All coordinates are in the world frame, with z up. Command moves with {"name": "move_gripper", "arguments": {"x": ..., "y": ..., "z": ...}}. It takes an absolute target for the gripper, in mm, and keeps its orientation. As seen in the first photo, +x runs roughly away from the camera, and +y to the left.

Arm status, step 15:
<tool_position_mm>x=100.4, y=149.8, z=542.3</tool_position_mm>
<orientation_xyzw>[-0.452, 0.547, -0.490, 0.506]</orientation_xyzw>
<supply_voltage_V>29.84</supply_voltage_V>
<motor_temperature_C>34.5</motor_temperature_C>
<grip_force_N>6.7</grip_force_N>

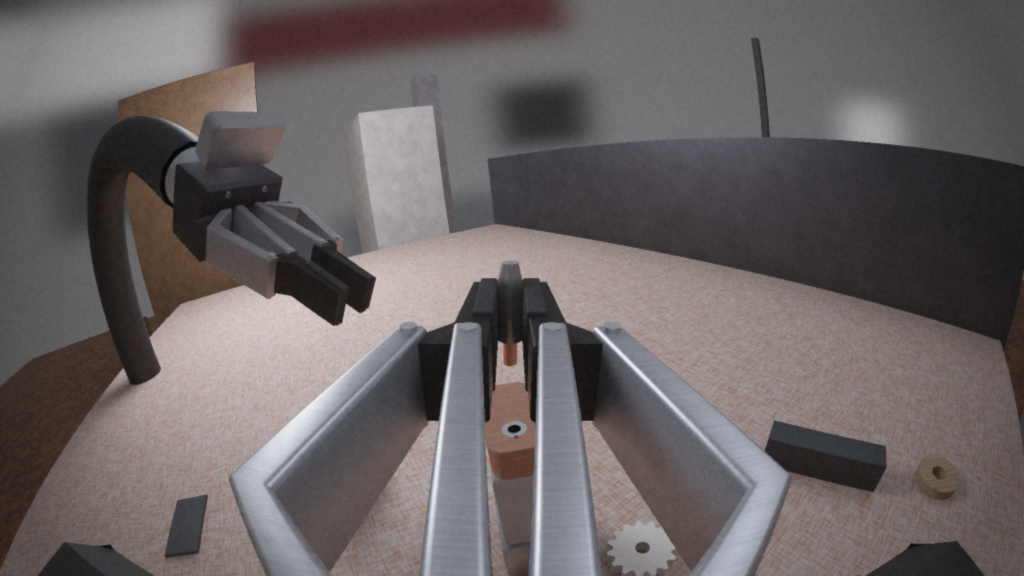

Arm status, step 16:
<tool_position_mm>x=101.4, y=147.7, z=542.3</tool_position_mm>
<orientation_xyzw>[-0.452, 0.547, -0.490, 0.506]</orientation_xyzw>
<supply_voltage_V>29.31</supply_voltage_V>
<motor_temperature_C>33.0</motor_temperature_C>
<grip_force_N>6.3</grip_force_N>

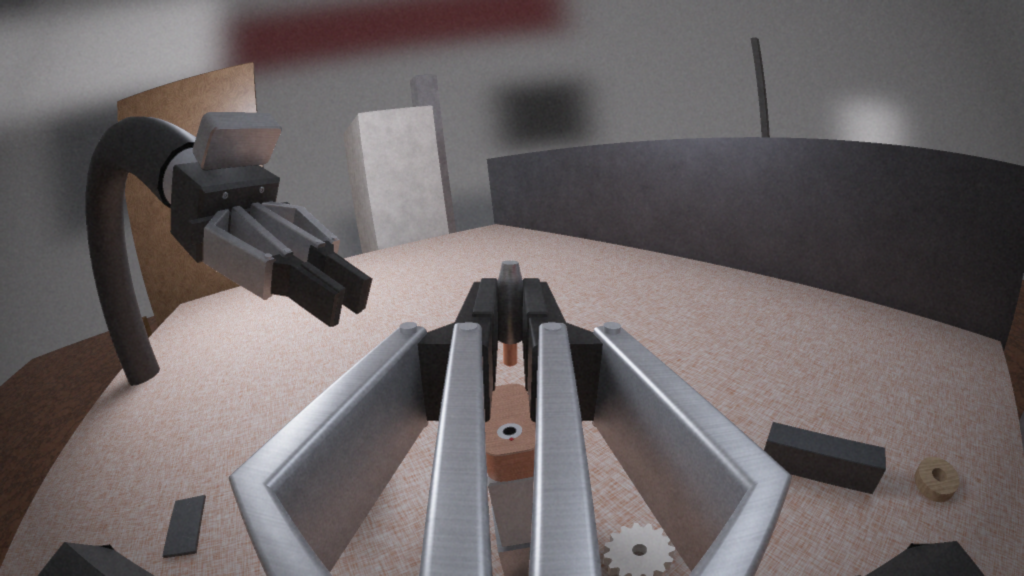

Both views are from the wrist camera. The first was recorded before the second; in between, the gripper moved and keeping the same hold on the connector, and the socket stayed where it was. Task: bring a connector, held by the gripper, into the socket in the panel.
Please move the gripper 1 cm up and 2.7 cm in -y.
{"name": "move_gripper", "arguments": {"x": 101.4, "y": 120.7, "z": 552.3}}
